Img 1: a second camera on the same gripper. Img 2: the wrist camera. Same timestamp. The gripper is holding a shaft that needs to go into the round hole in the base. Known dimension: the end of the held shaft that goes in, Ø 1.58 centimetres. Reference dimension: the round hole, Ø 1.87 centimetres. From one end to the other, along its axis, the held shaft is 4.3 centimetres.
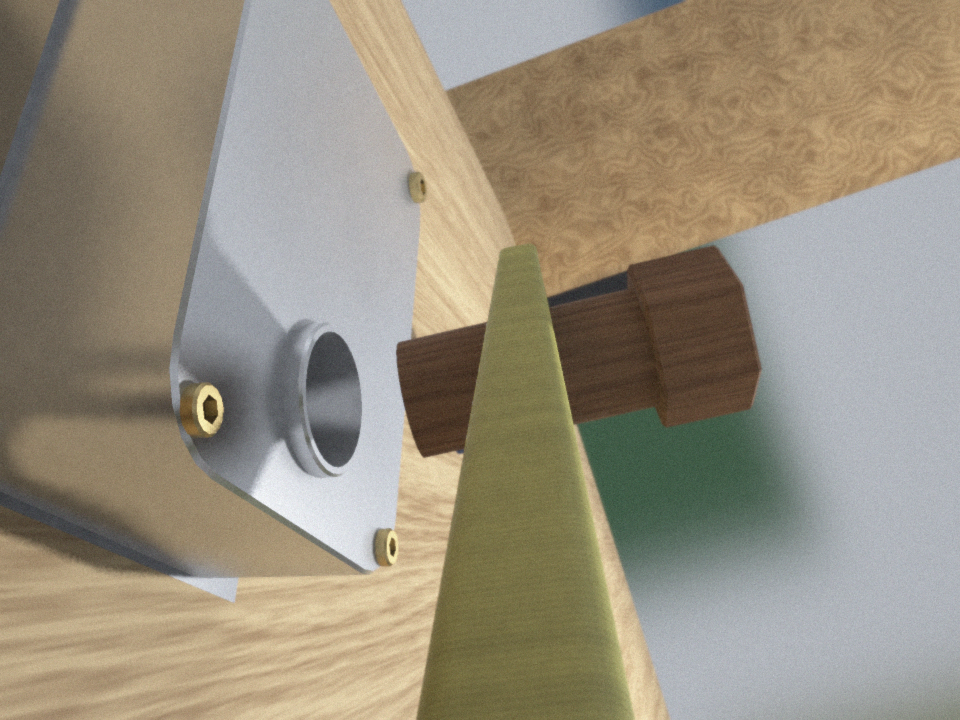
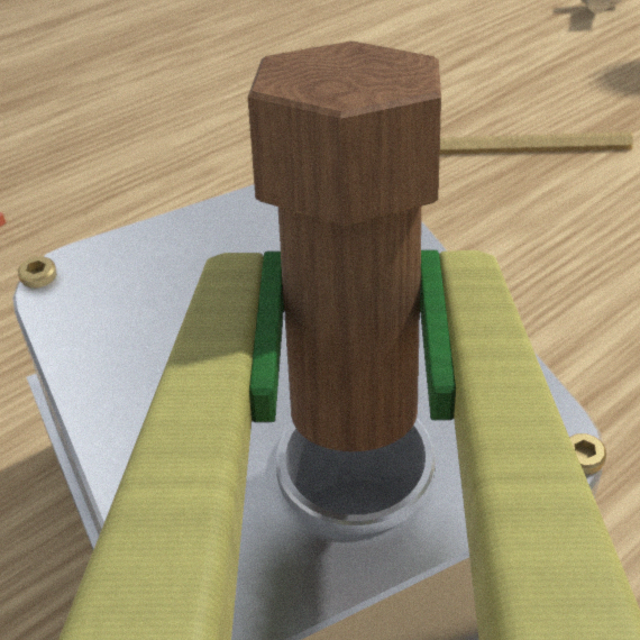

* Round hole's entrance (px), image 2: (355, 454)

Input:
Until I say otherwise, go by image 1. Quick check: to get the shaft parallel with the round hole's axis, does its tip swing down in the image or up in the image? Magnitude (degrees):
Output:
Up, 9°

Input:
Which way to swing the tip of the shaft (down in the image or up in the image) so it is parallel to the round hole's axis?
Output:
Up
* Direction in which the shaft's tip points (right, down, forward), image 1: [-0.97, 0.22, 0.07]
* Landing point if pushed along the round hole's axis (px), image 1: (332, 405)
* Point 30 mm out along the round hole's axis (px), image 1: (550, 383)
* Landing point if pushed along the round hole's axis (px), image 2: (355, 464)
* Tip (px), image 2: (354, 410)
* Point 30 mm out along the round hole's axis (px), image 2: (353, 296)
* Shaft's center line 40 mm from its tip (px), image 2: (347, 105)
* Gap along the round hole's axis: 11.5 mm
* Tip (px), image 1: (412, 399)
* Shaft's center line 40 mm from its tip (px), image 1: (709, 332)
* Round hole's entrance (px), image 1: (335, 399)

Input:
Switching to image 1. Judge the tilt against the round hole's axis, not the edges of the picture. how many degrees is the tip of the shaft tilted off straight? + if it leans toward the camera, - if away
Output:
+10°

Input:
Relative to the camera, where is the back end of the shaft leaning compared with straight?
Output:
Away from the camera

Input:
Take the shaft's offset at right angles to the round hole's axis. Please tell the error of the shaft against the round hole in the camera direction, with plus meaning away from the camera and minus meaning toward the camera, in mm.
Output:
-1.3 mm

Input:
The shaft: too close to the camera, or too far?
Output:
Too close
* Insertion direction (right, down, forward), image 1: [-0.96, 0.08, 0.25]
